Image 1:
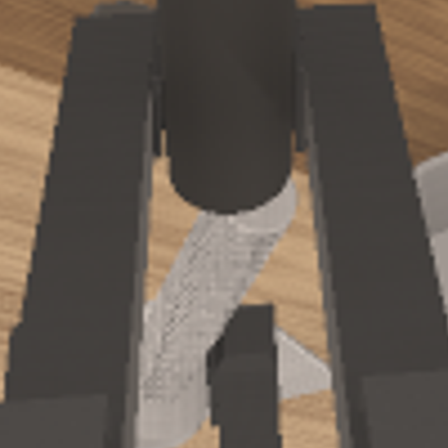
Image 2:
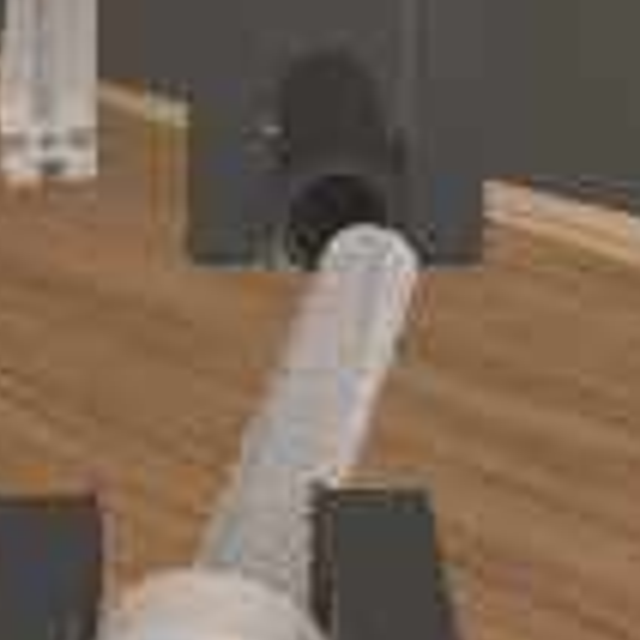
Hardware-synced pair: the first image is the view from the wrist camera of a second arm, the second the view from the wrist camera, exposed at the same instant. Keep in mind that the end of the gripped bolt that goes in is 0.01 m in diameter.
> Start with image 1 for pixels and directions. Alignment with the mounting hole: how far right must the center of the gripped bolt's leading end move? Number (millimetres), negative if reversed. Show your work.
Tip at (258, 192), mounting hole at (230, 165)
Gap along the axis ≈ 7.3 mm
Pushed straight in, it lands at (257, 149)
Its miss has a component of 27.7 px right
Scale that way ≈ 9.02 px/mm
Offset = 27.7 / 9.02 = 3.1 mm
Answer: -3.1
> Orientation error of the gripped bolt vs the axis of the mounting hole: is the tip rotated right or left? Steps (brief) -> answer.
Tip at (258, 192)
50 mm back along its center line: (166, 353)
If it were straight, that would be at (260, 440)
The difference has a component of 93.9 px left
At about 7.36 px/mm, that's 93.9 / 7.36 = 12.8 mm
Its back end leans asin(12.8 / 50) = 15° that way, so its tip points right
Answer: right
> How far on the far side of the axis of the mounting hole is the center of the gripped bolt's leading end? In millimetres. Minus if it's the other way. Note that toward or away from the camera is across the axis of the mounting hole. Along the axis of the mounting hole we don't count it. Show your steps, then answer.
Image 1: tip at (258, 192), mounting hole at (230, 165)
Image 2: tip at (371, 263), mounting hole at (339, 220)
Let g be the gap along the axis, d the offset away from image 1's camera, and s the offset to the right in image 1
s ≈ 3.1 mm
In image 1 it looks 3.1 mm out along the axis: 0.65 g - 0.76 d + 0.01 s = 3.1
In image 2 it looks 4.7 mm out along the axis: 0.33 g + 0.94 d + 0.1 s = 4.7
Solving: g = 7.2 mm, d = 2.1 mm
Answer: 2.1
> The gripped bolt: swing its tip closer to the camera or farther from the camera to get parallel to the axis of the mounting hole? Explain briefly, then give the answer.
Tip at (258, 192)
50 mm back along its center line: (166, 353)
If it were straight, that would be at (260, 440)
The difference has a component of 79.4 px farther from the camera
At about 6.88 px/mm, that's 79.4 / 6.88 = 11.5 mm
Its back end leans asin(11.5 / 50) = 13° that way, so its tip points closer to the camera
Answer: farther
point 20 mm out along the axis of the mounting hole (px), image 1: (233, 279)
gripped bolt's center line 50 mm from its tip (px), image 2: (239, 614)
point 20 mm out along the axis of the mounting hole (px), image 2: (346, 290)
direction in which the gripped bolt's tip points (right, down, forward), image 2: [0.18, -0.47, 0.87]
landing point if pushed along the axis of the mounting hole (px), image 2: (368, 239)
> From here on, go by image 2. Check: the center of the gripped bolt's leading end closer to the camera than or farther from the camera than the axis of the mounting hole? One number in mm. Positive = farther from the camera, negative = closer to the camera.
2.5
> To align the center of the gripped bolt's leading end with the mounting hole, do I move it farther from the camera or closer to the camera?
closer
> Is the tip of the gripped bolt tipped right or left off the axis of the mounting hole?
right
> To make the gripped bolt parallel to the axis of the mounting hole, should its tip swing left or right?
left
